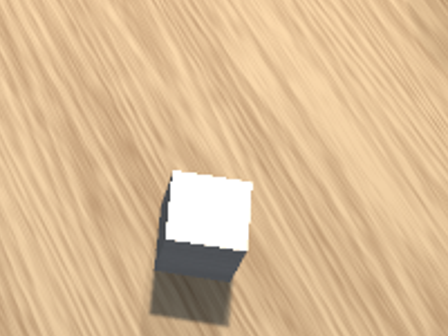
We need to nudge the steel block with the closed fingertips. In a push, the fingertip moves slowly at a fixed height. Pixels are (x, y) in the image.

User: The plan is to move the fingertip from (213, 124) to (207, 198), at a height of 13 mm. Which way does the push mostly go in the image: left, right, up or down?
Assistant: down

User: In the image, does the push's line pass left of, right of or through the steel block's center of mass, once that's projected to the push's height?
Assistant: Through it

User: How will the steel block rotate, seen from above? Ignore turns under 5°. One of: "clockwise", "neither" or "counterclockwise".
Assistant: neither
